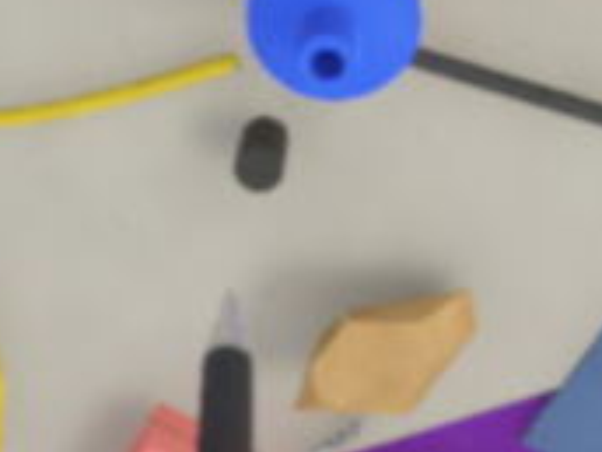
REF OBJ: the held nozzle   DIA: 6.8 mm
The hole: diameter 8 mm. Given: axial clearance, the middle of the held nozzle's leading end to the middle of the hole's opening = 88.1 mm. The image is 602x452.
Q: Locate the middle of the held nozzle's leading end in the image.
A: [229, 293]
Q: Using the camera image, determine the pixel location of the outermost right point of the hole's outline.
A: [345, 67]
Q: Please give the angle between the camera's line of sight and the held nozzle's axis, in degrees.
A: 29°
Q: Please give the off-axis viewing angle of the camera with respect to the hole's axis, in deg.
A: 22°
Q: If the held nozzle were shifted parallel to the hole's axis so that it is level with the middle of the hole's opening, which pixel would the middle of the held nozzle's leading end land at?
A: [279, 70]
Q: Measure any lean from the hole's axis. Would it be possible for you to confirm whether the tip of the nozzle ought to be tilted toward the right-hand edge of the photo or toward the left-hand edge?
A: It ought to be tilted toward the right-hand edge.
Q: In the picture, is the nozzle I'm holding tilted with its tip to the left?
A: Yes
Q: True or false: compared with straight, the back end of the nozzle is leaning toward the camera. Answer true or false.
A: true
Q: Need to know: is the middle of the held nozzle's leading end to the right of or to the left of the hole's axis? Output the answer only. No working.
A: left
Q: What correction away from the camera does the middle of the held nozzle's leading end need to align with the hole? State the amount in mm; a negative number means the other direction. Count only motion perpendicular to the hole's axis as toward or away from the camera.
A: -3.2
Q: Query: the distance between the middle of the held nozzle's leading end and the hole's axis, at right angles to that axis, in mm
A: 10.8 mm
